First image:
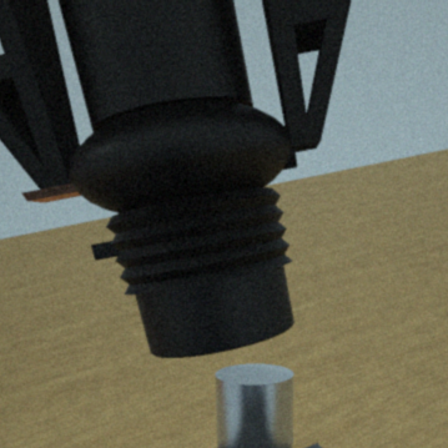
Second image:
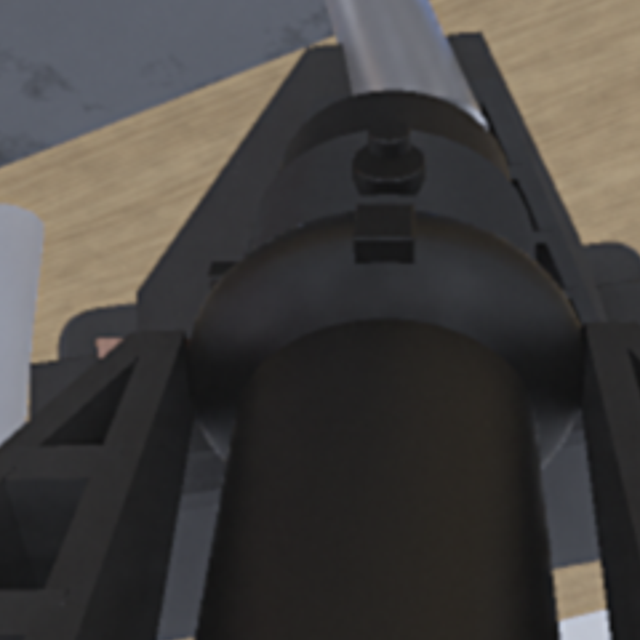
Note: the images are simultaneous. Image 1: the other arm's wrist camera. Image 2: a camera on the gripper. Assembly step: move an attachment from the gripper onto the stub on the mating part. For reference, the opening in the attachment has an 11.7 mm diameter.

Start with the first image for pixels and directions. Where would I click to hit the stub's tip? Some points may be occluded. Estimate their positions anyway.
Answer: [254, 373]
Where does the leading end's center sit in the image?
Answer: [223, 337]
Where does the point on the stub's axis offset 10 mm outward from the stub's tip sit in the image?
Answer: [254, 301]
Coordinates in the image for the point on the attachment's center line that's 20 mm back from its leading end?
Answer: [189, 183]
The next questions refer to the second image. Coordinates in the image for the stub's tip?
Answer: [430, 148]
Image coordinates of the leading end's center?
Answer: [394, 186]
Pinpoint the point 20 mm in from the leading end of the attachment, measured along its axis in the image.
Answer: [389, 351]
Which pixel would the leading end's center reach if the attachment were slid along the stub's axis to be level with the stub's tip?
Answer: [384, 154]
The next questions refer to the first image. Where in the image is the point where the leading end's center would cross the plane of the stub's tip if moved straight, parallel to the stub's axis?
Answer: [224, 373]
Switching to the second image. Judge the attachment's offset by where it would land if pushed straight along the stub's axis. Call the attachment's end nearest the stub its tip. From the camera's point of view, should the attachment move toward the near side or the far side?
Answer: Toward the far side.
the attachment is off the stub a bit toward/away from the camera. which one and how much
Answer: toward, 1.0 mm
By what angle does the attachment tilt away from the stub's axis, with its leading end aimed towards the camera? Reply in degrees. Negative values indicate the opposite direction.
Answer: -3
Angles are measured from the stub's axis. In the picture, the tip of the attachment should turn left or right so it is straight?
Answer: left
